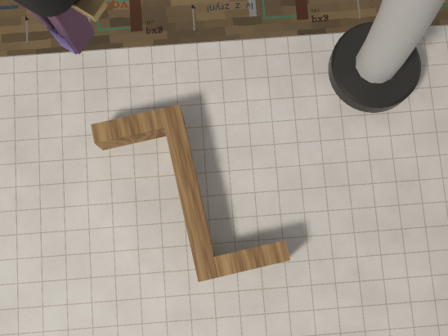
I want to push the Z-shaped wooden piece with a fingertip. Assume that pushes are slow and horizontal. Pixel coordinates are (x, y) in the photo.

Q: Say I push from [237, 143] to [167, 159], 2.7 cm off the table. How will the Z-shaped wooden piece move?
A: It slides, and turns counterclockwise by about 20° (seen from above).
